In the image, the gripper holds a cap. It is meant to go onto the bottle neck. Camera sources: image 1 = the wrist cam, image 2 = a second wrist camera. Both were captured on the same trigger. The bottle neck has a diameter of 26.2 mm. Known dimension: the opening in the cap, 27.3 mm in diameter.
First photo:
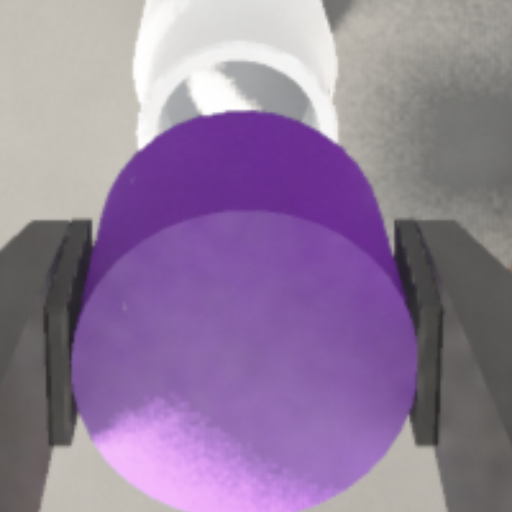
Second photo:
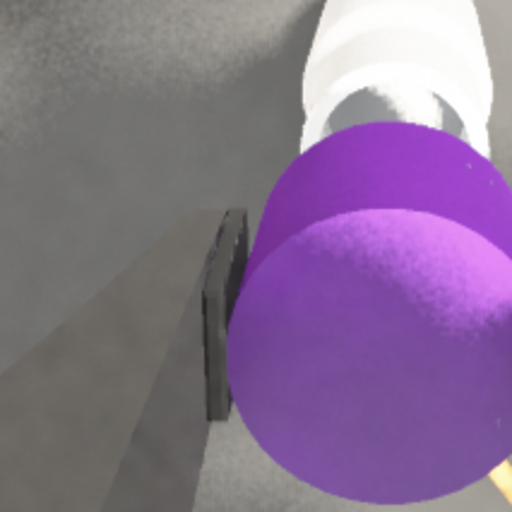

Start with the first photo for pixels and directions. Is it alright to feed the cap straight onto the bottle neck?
Yes. It's lined up and straight, so guide it straight on.
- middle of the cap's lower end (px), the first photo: [241, 242]
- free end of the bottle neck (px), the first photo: [238, 138]
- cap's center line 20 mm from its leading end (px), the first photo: [244, 348]
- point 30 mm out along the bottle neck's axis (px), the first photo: [242, 250]
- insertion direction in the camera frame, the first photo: [-0.02, -0.23, 0.97]
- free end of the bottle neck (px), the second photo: [394, 154]
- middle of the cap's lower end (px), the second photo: [391, 246]
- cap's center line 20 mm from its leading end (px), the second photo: [388, 341]
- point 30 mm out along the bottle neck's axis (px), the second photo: [390, 254]
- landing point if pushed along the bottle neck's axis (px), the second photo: [395, 154]
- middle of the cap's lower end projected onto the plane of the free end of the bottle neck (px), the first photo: [237, 139]
